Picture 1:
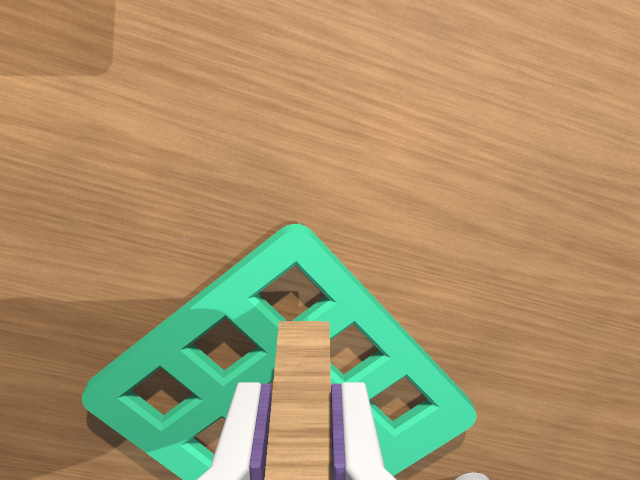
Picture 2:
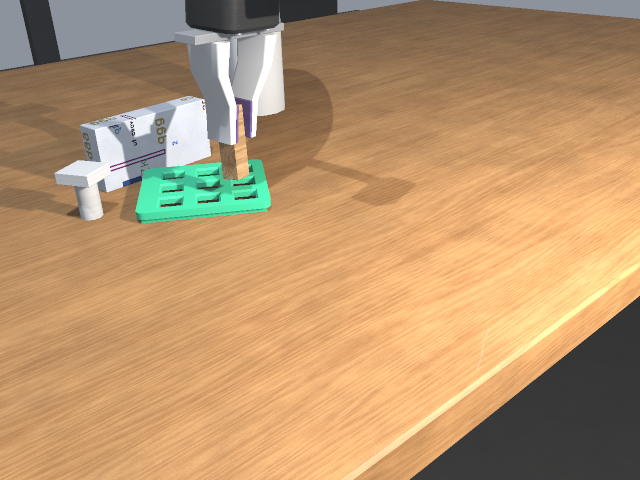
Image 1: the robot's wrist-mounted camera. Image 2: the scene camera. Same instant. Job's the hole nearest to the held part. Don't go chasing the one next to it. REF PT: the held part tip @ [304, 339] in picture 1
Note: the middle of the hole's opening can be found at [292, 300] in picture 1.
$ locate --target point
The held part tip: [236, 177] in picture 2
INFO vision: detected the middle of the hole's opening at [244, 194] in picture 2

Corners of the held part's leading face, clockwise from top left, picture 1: [280, 321], [327, 321], [327, 357], [281, 357]
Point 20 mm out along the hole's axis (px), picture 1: [294, 338]
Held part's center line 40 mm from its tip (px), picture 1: [300, 448]
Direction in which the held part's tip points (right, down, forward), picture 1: [0.00, -0.51, 0.86]
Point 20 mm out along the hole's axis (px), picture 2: [242, 170]
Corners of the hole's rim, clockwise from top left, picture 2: [233, 191], [254, 189], [256, 197], [234, 199]
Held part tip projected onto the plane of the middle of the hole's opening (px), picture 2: [238, 194]
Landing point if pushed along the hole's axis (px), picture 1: [302, 312]

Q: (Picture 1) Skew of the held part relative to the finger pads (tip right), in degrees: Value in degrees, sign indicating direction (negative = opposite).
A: 0

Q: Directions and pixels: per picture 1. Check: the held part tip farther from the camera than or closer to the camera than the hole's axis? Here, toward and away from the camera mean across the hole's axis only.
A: Farther

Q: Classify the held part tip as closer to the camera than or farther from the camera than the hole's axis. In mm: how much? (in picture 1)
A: Farther, 4 mm

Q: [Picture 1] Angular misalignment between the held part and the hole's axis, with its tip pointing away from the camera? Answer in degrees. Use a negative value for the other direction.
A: -4

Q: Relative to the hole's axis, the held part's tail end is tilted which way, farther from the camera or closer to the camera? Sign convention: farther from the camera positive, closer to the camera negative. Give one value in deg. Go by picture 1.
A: 4

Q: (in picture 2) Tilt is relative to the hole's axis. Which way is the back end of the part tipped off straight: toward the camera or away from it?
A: The back end is tipped away from the camera.

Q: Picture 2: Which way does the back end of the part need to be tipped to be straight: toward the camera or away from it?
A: The back end needs to be tipped toward the camera.
